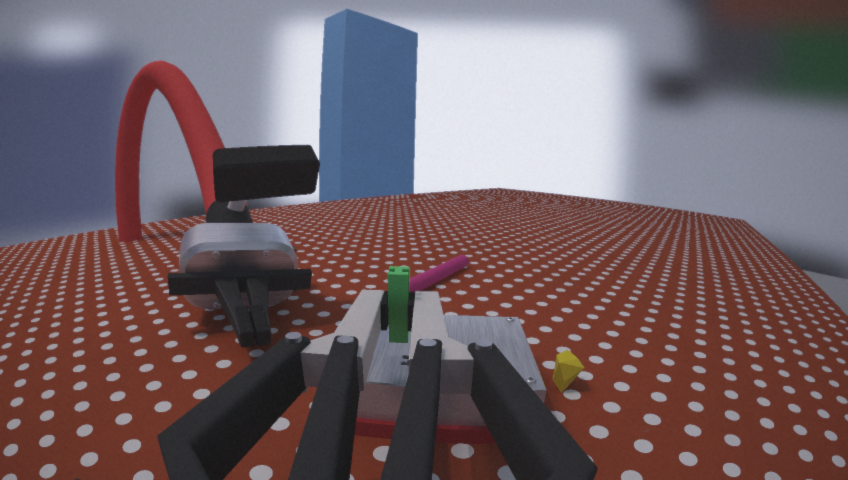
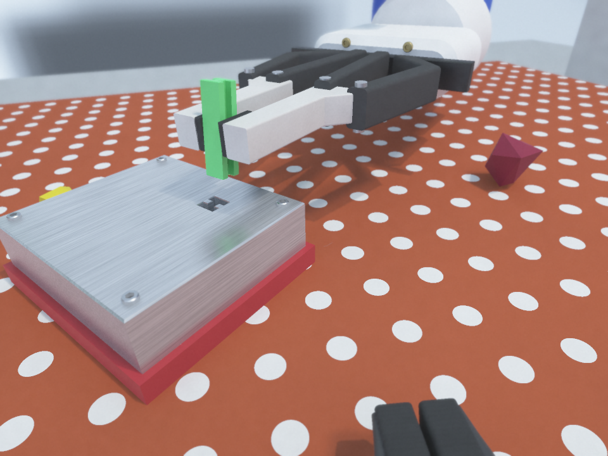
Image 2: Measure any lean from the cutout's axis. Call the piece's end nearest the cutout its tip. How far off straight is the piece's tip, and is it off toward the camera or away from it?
4°, toward the camera
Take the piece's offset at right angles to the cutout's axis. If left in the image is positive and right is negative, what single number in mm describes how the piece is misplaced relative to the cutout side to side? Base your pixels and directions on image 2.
-4.6 mm
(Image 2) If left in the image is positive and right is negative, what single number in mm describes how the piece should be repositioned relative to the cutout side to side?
+4.6 mm
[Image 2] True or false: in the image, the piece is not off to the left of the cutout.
True
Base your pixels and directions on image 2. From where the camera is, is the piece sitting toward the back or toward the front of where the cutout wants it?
front
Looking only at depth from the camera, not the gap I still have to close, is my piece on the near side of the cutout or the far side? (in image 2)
It's on the near side.
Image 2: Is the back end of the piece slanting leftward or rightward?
It slants rightward.
